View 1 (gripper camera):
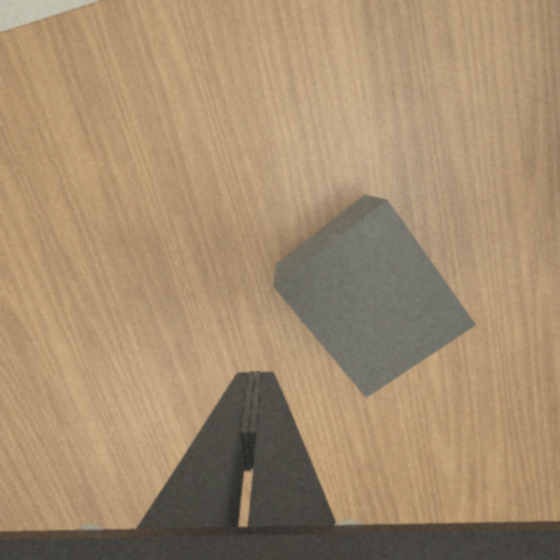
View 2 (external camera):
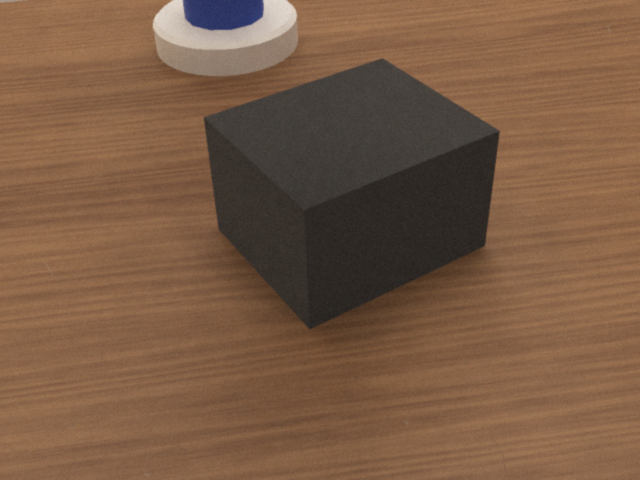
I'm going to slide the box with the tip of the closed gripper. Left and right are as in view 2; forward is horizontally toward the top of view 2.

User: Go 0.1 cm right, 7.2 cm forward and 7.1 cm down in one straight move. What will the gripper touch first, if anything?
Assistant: Nothing
